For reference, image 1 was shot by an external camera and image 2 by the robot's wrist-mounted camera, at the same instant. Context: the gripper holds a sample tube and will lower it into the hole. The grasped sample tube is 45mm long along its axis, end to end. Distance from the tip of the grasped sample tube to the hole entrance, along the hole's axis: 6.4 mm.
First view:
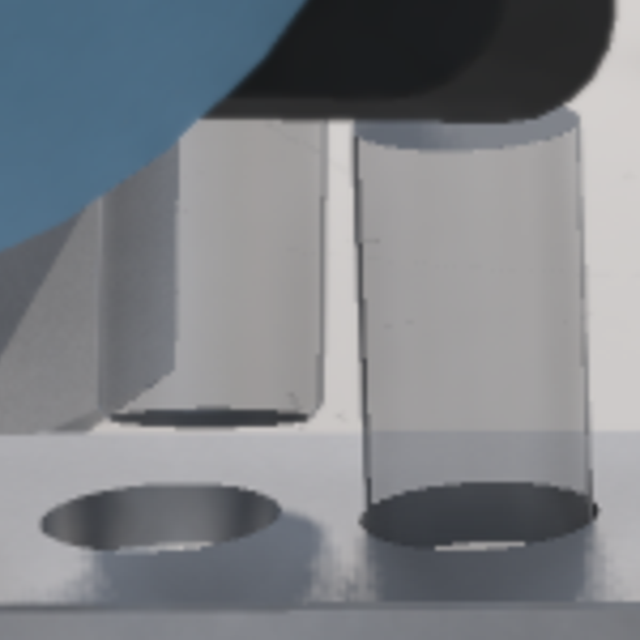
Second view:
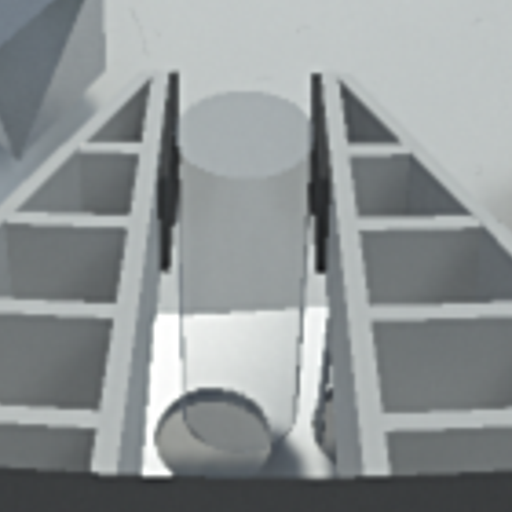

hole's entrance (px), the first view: x=160, y=517
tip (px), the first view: x=209, y=418
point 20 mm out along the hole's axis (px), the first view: x=147, y=205
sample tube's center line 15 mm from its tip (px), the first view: x=213, y=177
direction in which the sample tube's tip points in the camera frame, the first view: [-0.01, 1.00, -0.02]
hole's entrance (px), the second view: x=212, y=436
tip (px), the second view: x=239, y=412
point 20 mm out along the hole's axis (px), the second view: x=210, y=359
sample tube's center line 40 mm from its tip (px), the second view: x=244, y=173
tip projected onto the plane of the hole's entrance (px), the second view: x=239, y=435
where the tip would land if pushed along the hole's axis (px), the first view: x=213, y=517
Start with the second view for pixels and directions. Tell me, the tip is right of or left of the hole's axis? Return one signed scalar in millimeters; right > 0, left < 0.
+3.4
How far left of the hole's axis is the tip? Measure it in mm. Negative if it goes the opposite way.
-3.4
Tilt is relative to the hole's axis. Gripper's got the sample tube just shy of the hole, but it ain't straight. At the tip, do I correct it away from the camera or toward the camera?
Away
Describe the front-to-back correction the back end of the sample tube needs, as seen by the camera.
Leaning toward the camera
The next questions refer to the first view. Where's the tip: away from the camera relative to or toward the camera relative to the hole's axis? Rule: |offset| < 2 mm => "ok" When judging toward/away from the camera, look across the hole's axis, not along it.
ok
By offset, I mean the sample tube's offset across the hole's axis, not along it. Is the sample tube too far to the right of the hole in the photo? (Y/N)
Y
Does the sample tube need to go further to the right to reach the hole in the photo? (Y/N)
N
